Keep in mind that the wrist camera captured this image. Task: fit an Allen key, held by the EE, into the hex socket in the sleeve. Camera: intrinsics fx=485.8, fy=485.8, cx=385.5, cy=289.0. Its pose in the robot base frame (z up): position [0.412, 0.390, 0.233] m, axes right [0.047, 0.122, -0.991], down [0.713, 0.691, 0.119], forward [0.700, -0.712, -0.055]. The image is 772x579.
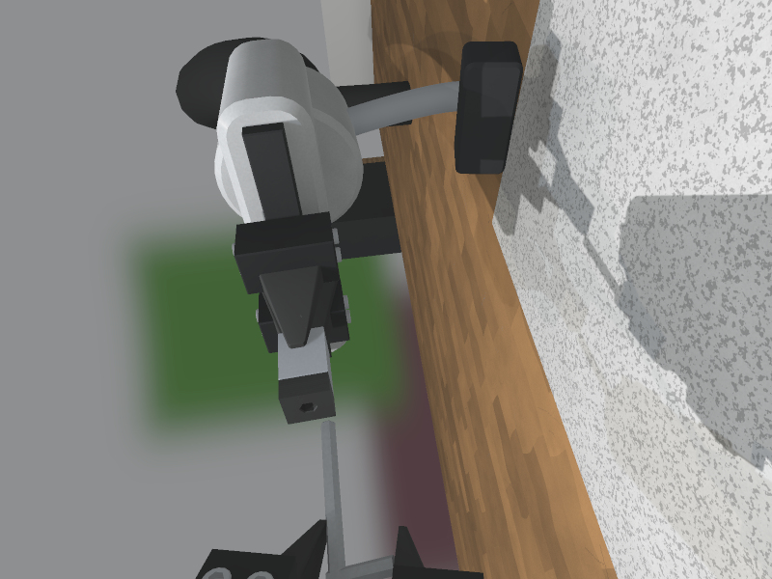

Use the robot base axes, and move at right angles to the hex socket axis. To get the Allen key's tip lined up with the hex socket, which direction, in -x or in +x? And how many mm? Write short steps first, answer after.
Move right ≈ -5.1 mm, along [0.10, -0.05, -0.99]
Move away from the camera ≈ -6.8 mm, along [0.99, 0.00, 0.10]
x: -5.1 × 0.1 + -6.8 × 0.99 = -7.2 mm
=> -x, 7.2 mm

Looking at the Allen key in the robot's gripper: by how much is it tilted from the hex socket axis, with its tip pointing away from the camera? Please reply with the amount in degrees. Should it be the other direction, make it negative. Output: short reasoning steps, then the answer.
If it were straight, the Allen key would be seen about 59° from end-on
It's seen about 61° from end-on
Its back end leans 61 - 59 = 2° away from the camera, so its tip points towards the camera
=> -2

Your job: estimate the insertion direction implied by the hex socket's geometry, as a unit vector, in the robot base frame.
[0.00, -1.00, 0.05]

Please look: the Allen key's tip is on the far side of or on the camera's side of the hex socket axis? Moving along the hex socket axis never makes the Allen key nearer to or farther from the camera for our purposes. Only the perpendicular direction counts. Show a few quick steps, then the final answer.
Tip at (327, 423), hex socket at (308, 407)
Gap along the axis ≈ 1.6 mm
Pushed straight in, it lands at (327, 418)
Its miss has a component of 13.1 px away from the camera
Scale that way ≈ 1.92 px/mm
Offset = 13.1 / 1.92 = 6.8 mm
=> far side

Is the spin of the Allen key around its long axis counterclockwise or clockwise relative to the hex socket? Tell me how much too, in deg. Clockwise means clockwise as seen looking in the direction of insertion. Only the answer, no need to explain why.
counterclockwise, 14°

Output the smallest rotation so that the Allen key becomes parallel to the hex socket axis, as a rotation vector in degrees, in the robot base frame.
[-2, 0, 2]

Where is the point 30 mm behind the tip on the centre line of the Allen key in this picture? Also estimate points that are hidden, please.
(334, 532)

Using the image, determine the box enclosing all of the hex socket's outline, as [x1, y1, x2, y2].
[300, 403, 316, 412]

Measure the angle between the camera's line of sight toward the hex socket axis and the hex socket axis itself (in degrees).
57°

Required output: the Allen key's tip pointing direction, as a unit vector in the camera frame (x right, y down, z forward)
[-0.14, -0.71, 0.69]

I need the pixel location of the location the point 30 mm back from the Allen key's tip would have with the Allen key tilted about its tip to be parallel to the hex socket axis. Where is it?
(337, 530)
